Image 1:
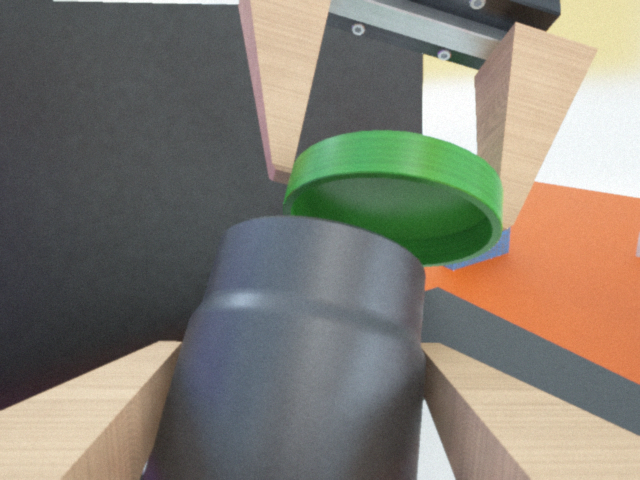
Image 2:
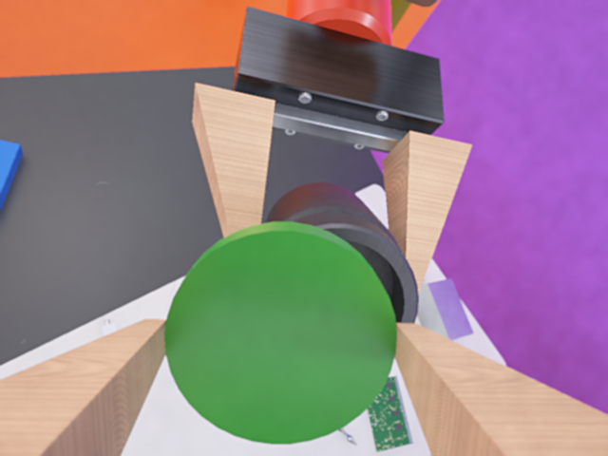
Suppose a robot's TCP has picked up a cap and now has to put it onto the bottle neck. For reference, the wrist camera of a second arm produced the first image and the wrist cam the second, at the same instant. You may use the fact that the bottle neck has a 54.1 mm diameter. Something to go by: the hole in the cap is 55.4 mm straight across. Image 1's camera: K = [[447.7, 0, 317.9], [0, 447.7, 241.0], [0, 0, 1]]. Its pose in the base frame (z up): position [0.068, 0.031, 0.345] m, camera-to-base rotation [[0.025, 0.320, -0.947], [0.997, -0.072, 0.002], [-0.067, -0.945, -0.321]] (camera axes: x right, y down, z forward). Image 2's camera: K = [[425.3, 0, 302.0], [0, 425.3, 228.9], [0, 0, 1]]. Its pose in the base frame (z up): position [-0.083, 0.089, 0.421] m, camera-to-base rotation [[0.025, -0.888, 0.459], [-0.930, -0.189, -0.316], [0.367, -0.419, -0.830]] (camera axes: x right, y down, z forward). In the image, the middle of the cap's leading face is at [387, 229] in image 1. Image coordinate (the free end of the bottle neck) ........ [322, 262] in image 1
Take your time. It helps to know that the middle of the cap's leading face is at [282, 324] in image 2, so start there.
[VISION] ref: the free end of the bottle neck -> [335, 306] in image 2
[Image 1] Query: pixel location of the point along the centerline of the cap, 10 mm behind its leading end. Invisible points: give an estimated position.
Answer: [391, 198]
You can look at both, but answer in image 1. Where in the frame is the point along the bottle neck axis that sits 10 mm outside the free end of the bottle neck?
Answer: [328, 228]
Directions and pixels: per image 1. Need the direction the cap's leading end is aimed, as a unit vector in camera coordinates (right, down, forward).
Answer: [-0.17, 0.91, -0.37]
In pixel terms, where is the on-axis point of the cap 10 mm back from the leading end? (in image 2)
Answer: [281, 341]
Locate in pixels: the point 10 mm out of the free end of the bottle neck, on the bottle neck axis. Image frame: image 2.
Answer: [338, 321]
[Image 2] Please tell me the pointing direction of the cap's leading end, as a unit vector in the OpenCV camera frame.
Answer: [-0.03, -0.22, 0.98]
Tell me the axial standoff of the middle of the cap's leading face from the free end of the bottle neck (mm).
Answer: 14.2
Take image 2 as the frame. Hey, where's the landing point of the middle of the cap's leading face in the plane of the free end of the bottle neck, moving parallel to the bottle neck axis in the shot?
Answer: [283, 304]
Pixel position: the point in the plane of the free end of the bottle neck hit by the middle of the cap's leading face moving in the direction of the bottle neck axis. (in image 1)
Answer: [381, 276]
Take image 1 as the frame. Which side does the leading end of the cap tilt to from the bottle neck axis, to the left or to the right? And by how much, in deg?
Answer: 0 deg
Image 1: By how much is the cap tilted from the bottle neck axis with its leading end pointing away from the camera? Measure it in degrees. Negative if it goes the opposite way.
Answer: 2
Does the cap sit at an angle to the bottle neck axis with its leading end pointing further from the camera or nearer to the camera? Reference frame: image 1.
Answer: Further
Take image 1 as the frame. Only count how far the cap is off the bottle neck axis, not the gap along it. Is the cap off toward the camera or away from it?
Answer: away
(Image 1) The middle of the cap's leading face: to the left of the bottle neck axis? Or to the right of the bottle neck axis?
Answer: Right
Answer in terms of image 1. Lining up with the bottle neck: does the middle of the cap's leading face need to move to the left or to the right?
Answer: Left
